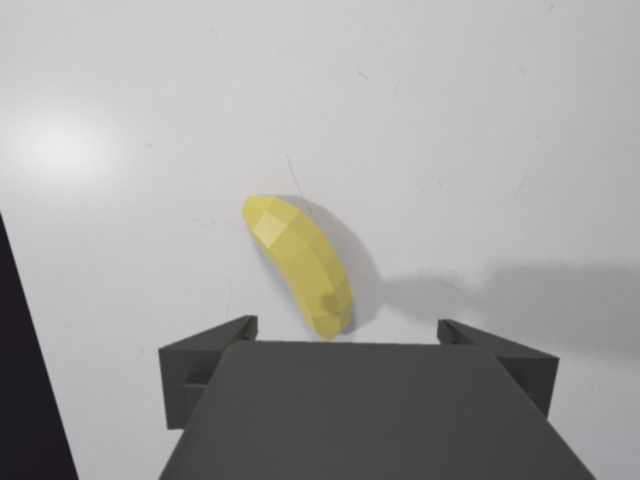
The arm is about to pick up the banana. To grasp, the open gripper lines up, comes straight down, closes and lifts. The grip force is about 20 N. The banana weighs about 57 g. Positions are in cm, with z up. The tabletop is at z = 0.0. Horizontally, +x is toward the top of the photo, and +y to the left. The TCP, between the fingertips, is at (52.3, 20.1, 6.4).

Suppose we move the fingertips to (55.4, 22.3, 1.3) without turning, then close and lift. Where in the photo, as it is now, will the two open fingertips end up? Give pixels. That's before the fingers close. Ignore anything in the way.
(236, 234) and (377, 236)

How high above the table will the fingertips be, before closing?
1.3 cm

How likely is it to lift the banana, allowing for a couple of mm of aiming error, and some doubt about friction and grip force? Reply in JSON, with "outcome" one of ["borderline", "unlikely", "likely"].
{"outcome": "borderline"}

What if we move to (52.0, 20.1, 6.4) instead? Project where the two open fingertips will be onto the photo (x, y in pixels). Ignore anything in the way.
(258, 330) and (436, 333)

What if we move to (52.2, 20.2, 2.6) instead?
(269, 294) and (414, 296)
